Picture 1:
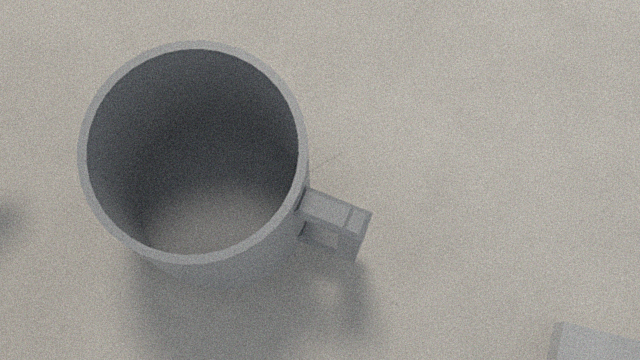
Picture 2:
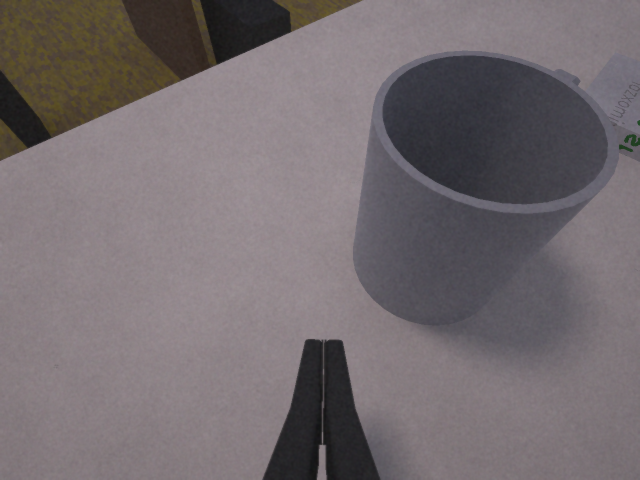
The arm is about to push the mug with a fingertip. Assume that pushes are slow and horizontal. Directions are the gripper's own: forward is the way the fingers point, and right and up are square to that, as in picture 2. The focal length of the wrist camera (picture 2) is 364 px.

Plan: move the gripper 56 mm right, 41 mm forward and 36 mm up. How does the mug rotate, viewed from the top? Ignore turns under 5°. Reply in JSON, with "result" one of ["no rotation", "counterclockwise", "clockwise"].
{"result": "counterclockwise"}

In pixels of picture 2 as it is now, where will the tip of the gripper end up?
(459, 234)

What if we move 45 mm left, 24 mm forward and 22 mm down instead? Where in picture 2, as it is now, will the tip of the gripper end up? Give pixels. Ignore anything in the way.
(215, 374)

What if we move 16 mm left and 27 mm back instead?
(262, 430)
